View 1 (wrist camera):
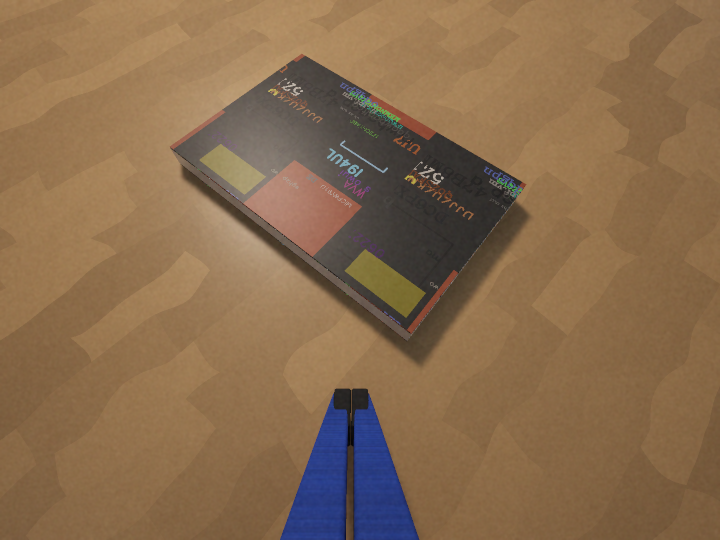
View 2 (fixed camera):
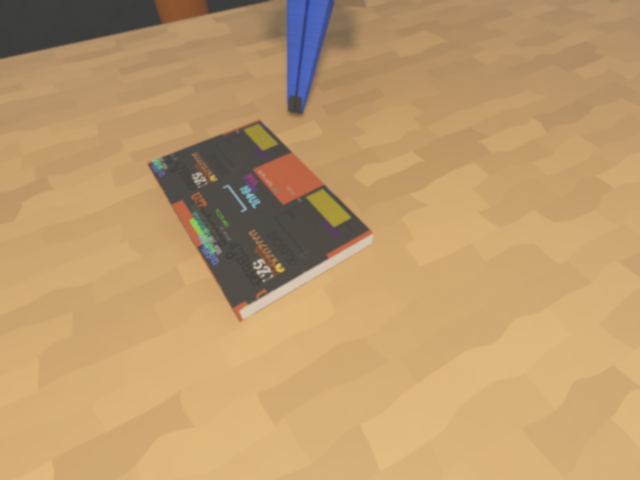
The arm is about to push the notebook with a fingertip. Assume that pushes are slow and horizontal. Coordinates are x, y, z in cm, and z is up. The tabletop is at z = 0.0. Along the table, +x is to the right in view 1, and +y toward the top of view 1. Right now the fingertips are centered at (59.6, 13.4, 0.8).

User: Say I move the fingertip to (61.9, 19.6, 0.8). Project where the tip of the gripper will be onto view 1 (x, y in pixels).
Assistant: (404, 246)

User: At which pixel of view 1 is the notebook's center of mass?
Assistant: (345, 173)

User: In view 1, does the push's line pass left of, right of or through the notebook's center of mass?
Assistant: Right of it

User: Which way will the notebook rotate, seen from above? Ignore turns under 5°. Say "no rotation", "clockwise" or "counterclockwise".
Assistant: counterclockwise
